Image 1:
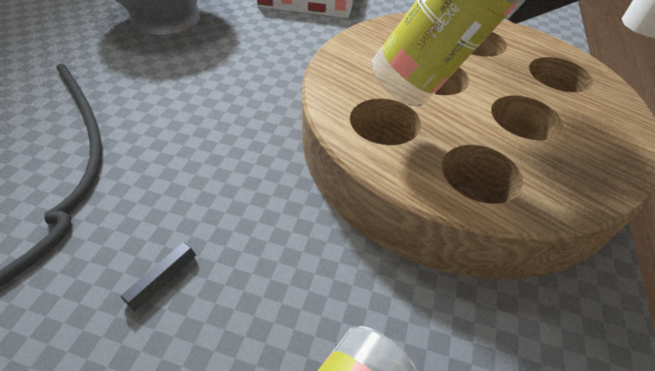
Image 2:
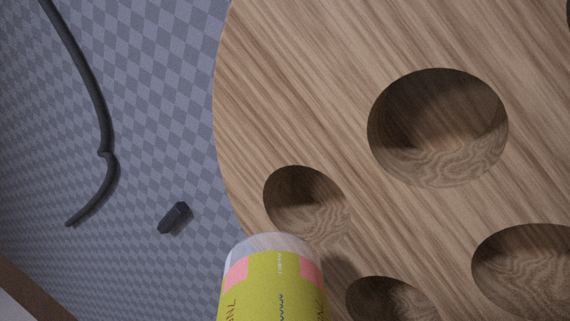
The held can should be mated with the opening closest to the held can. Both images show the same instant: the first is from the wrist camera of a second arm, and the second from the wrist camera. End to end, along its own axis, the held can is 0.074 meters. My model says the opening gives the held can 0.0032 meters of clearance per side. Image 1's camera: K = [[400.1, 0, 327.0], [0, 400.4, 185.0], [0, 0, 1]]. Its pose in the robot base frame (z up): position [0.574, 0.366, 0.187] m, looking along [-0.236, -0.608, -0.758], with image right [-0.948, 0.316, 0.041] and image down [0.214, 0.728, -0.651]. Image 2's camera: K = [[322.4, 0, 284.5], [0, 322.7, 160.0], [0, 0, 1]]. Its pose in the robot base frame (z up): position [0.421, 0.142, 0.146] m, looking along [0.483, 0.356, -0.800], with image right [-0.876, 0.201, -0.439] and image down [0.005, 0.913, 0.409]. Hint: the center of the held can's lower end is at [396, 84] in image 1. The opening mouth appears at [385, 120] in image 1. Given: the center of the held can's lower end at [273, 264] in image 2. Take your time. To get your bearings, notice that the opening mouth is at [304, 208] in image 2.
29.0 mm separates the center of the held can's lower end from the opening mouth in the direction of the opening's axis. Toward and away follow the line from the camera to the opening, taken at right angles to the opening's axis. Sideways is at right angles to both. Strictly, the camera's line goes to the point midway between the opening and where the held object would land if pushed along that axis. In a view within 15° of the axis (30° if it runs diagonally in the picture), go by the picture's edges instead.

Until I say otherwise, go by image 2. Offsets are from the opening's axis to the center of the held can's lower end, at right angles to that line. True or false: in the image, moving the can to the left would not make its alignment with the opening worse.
True

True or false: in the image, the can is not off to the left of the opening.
True

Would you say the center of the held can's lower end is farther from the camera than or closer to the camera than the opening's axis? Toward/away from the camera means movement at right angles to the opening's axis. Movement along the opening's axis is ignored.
farther

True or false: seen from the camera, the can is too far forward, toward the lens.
False

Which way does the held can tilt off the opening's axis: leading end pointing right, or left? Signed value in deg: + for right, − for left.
-26
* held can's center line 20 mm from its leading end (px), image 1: [423, 52]
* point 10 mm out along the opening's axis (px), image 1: [388, 106]
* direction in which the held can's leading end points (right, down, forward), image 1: [-0.51, 0.59, 0.63]
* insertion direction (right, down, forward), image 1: [-0.04, 0.65, 0.76]
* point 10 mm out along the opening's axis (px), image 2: [294, 221]
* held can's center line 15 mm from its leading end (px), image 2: [273, 299]
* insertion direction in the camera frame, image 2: [0.44, -0.41, 0.80]
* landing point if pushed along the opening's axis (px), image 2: [304, 220]
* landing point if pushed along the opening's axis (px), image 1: [387, 127]

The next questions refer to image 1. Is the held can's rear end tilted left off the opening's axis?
no

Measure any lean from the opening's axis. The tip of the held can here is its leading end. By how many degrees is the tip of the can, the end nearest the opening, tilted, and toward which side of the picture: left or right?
27° to the left

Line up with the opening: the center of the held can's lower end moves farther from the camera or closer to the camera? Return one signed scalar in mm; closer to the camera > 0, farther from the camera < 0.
-5.9

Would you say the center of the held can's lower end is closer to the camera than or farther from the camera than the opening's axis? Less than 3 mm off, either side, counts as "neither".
closer
